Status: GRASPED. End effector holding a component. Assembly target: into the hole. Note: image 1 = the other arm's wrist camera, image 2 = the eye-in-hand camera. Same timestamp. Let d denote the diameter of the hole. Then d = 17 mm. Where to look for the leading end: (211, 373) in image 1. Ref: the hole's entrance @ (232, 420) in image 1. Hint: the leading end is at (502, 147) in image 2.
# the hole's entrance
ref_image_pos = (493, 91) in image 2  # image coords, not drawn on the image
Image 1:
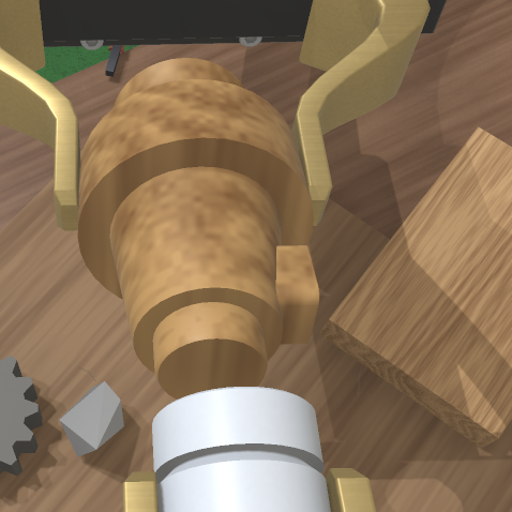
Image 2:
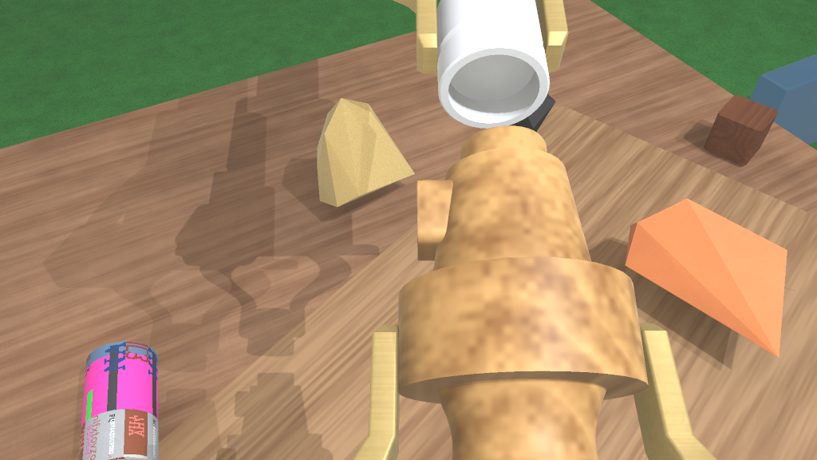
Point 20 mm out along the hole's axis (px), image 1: (219, 288)
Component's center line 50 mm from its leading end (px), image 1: (185, 155)
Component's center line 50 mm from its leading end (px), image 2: (521, 429)
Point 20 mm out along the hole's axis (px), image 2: (502, 173)
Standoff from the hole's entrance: 9.3 mm
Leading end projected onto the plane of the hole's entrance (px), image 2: (498, 111)
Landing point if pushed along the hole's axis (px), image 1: (217, 436)

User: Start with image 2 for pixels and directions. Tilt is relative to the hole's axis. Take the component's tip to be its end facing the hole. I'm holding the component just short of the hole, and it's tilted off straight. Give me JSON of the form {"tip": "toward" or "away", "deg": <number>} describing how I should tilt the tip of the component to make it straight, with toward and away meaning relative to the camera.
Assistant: {"tip": "away", "deg": 11}

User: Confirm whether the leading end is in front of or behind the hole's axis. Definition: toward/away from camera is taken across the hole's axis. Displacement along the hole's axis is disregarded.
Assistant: Behind

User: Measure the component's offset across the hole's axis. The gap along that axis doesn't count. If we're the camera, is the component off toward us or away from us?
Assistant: away from us

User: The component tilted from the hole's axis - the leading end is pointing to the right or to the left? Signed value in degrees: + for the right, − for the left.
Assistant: 2

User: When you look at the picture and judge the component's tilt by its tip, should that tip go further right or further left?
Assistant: The tip should go further left.

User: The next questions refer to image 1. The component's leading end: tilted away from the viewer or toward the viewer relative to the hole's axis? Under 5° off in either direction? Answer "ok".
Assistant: Toward

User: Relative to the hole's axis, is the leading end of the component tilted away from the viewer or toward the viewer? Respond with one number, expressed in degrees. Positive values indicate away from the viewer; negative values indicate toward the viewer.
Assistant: -12
